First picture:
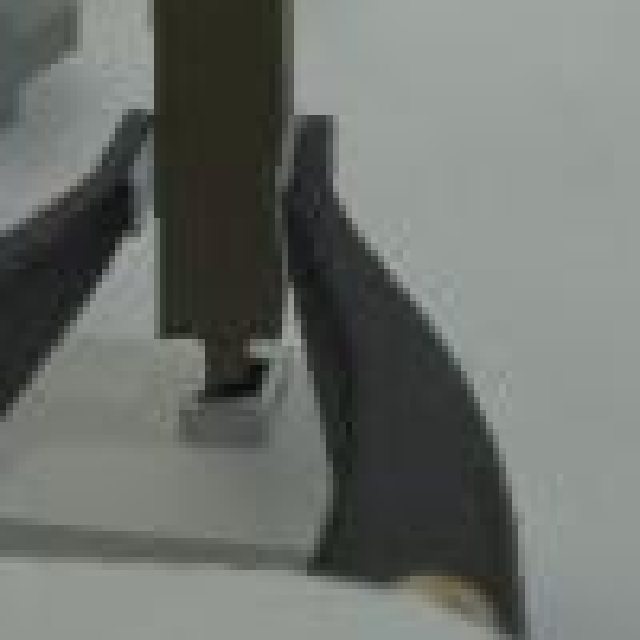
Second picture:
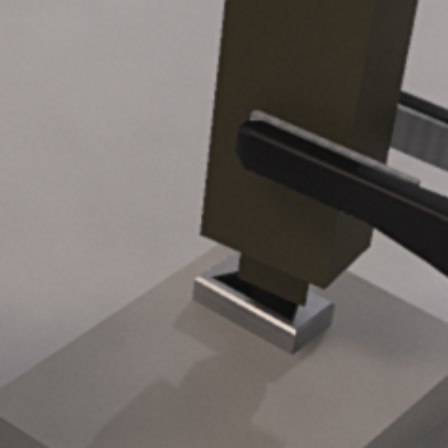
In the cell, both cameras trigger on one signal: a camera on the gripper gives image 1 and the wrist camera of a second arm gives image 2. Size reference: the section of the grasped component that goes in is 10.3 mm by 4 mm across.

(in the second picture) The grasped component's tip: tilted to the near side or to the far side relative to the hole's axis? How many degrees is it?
near side, 0.2°
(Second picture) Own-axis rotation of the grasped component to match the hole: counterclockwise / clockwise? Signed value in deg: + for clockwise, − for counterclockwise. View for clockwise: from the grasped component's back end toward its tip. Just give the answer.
5.6
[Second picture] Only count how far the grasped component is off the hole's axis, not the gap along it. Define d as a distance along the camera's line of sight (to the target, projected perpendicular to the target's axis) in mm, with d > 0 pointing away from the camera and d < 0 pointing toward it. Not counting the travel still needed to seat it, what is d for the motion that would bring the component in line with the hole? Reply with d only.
1.6
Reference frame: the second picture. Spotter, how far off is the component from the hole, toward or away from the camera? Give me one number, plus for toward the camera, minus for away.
+1.6 mm
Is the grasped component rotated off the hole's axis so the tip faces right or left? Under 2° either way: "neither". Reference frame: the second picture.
neither
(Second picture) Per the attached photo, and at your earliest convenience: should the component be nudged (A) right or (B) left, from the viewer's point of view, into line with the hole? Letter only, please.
B
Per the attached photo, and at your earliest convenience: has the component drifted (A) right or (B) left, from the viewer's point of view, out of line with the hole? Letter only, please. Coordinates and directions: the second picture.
A
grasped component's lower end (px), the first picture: (228, 366)
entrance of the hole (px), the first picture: (237, 375)
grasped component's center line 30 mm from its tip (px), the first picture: (227, 85)
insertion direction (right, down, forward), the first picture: [0.00, 0.96, 0.27]
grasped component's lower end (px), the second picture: (278, 285)
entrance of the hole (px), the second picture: (265, 289)
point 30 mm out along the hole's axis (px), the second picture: (298, 82)
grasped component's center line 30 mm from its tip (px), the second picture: (310, 74)
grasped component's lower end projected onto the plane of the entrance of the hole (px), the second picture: (276, 298)
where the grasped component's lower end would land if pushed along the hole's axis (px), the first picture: (228, 384)
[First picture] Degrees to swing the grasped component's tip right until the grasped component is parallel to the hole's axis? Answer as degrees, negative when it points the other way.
-0.1
